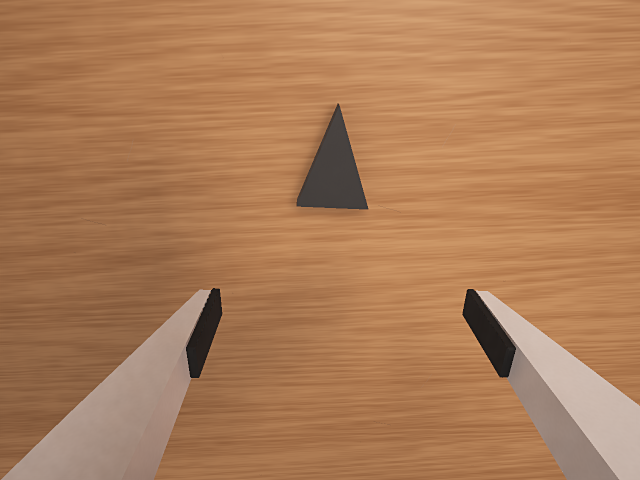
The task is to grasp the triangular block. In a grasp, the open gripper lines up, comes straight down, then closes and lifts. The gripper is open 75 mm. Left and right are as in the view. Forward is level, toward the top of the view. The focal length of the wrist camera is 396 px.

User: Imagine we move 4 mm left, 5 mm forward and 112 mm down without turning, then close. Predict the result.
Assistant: It's held firmly, and lifts cleanly.

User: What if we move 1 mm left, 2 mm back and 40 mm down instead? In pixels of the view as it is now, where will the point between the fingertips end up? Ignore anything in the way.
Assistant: (334, 251)

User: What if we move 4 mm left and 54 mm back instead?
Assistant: (328, 428)
